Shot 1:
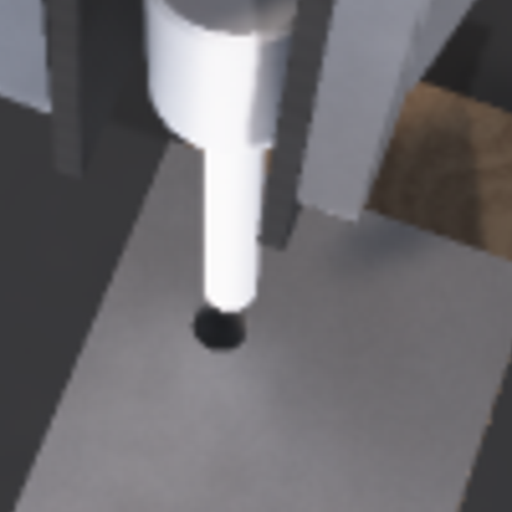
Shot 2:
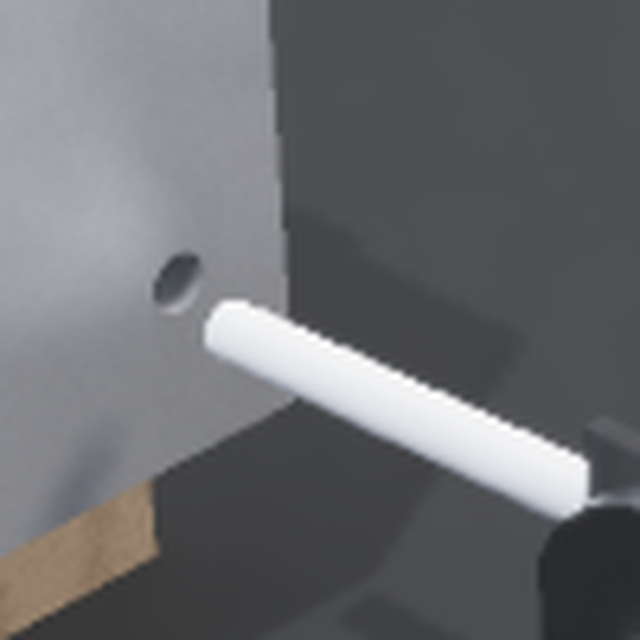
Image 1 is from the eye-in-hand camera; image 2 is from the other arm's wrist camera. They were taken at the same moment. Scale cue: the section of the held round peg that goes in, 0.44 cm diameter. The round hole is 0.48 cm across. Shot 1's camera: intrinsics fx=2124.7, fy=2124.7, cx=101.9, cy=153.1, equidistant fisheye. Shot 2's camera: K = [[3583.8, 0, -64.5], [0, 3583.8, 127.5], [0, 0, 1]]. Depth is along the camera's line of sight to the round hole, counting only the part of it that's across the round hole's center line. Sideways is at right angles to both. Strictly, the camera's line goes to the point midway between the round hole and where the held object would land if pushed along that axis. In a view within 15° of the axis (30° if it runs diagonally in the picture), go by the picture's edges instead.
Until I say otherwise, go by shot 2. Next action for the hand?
Tilt the held round peg's tail end 2° down in the image and 2° toward the camera, pivoting on its tip. Shift the held round peg 1.3 mm up in the image and 1.3 mm toward the camera. Then guide it straight in.
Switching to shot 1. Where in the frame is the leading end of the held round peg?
[230, 286]
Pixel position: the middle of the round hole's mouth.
[220, 325]
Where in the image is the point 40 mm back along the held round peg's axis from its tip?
[236, 61]
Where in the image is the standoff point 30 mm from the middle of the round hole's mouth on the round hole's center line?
[242, 184]
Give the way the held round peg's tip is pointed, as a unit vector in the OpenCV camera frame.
[0.05, 0.43, 0.90]
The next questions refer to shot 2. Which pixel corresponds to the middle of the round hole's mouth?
[178, 282]
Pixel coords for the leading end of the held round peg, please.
[227, 328]
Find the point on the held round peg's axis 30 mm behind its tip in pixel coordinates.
[545, 478]
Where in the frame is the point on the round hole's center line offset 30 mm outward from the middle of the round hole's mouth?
[472, 437]
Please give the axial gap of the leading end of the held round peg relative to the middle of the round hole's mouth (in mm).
5.1 mm
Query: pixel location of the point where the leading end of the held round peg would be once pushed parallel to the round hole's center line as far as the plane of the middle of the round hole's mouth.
[181, 303]
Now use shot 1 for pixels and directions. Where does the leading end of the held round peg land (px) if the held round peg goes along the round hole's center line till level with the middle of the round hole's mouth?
[227, 307]
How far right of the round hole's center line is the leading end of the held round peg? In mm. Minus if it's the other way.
0.3
